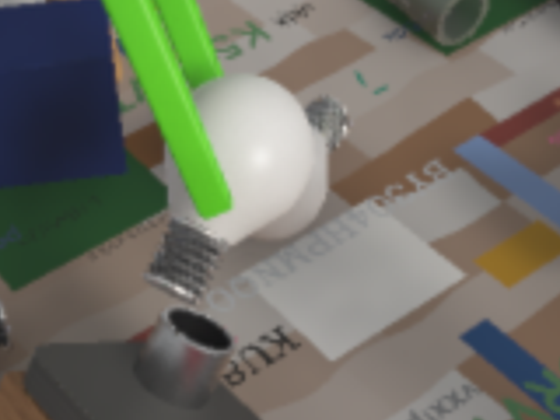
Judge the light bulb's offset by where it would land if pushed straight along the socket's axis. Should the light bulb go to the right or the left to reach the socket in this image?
The right
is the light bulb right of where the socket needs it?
no
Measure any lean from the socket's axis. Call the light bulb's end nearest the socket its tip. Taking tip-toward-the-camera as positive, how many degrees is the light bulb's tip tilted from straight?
28 degrees
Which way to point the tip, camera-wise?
Away from the camera.
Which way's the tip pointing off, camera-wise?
Toward the camera.
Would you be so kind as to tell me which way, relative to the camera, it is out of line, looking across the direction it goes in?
Toward the camera
